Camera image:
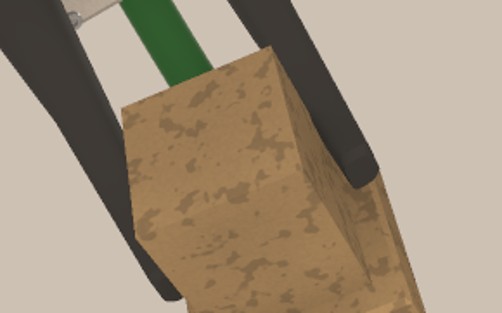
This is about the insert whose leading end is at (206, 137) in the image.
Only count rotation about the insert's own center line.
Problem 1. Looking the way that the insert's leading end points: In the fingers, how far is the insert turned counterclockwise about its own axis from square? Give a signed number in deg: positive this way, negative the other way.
14
